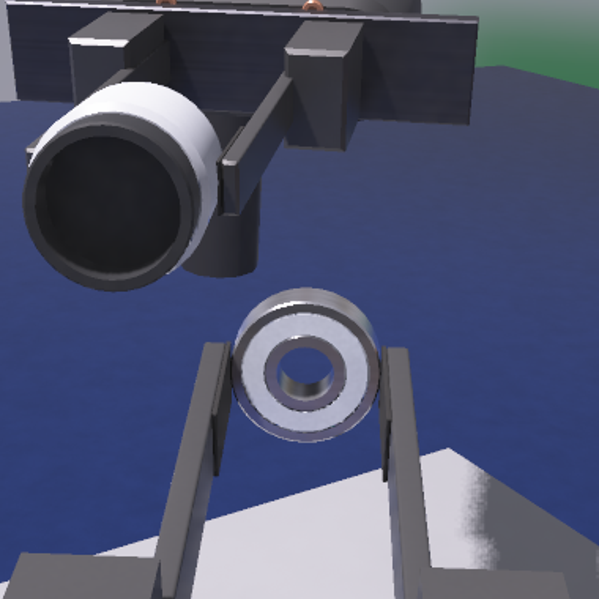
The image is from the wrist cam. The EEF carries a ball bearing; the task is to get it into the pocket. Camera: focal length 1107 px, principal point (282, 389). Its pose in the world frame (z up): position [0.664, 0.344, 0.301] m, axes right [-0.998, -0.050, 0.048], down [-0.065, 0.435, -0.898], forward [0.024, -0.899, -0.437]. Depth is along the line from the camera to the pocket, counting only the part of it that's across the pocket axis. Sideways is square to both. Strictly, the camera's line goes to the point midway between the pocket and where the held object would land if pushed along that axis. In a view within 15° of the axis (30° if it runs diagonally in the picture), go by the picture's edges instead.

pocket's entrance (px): (107, 210)
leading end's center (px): (306, 357)
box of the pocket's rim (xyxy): [35, 136, 180, 279]
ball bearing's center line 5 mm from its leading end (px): (305, 370)
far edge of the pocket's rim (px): (87, 275)
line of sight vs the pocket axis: 18°
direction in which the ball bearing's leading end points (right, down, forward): [0.05, -0.38, 0.93]
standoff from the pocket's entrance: 11.7 mm
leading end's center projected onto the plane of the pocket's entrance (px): (308, 329)
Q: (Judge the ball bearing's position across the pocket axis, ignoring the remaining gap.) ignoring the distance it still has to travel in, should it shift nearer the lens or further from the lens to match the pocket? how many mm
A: nearer the lens, 6.6 mm
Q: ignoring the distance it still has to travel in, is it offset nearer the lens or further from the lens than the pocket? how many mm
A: further from the lens, 6.6 mm
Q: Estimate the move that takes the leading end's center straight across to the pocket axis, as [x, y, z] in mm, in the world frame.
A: [30.6, -0.7, 16.6]
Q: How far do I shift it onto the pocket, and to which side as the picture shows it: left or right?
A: 34.2 mm to the left
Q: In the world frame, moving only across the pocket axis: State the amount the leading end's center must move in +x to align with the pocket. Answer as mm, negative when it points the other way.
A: 30.6
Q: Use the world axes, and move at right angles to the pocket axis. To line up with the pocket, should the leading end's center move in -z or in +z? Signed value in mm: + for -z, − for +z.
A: -16.6
